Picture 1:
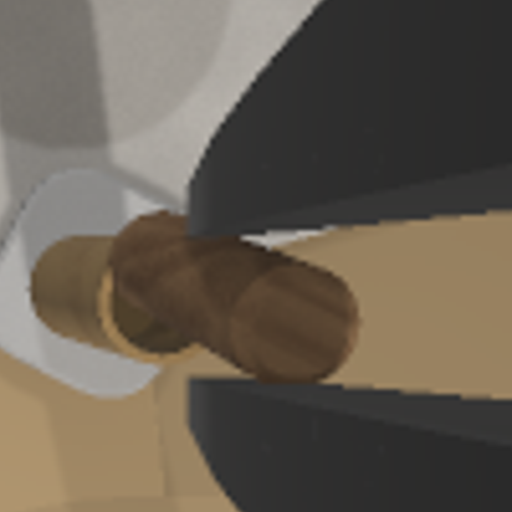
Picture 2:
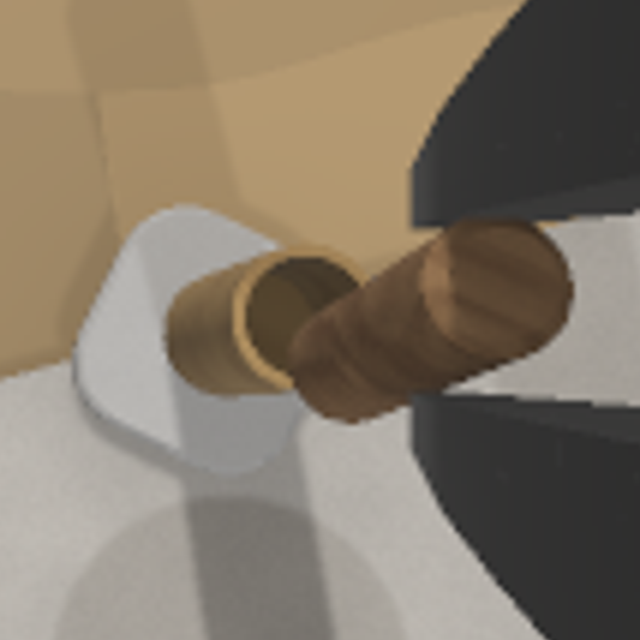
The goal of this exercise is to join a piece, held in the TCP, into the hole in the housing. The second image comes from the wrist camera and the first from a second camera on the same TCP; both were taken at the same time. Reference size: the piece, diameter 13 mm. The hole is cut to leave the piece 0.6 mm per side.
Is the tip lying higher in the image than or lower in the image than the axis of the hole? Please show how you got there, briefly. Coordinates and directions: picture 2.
Tip at (342, 368), hole at (306, 317)
Gap along the axis ≈ 4.3 mm
Pushed straight in, it lands at (331, 369)
Its miss has a component of 55.4 px down in the image
Scale that way ≈ 8.74 px/mm
Offset = 55.4 / 8.74 = 6.3 mm
Answer: lower
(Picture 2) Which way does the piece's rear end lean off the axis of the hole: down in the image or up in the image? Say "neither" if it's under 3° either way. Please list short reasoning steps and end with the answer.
Tip at (342, 368)
30 mm back along its center line: (439, 316)
If it were straight, that would be at (441, 357)
The difference has a component of 40.6 px up in the image
At about 10.6 px/mm, that's 40.6 / 10.6 = 3.8 mm
Its rear end leans asin(3.8 / 30) = 7° that way, so its tip points down in the image
Answer: up
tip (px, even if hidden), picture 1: (154, 258)
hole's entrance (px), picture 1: (163, 302)
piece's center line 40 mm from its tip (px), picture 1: (279, 319)
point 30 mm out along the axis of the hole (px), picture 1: (251, 318)
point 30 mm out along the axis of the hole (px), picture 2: (396, 297)
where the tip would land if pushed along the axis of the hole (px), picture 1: (144, 257)
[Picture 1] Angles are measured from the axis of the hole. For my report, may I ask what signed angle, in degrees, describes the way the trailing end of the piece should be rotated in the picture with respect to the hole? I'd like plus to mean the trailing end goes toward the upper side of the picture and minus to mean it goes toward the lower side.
+7°
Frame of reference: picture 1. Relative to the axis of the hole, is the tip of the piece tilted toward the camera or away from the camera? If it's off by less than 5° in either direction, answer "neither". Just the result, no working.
neither
